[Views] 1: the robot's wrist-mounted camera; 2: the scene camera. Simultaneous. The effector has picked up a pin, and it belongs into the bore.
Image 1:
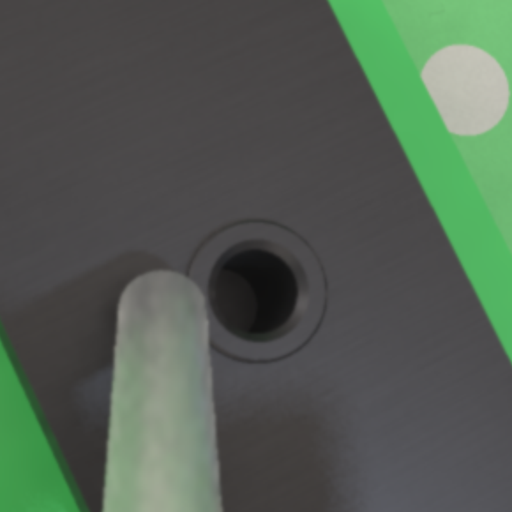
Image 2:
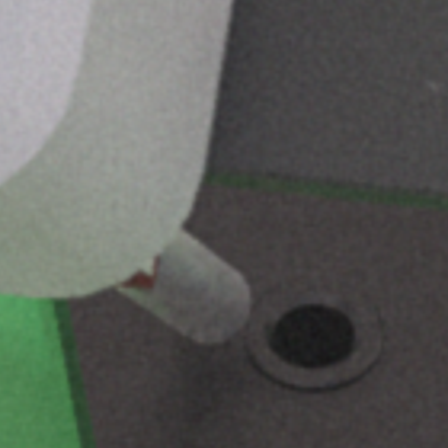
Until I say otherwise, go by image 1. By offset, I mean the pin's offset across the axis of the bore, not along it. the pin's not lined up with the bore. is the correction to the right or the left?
to the right
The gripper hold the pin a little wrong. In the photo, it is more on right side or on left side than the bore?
Left side
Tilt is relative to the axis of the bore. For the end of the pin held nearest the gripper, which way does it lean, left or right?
left
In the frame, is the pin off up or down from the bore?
down
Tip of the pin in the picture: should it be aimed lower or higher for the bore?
lower
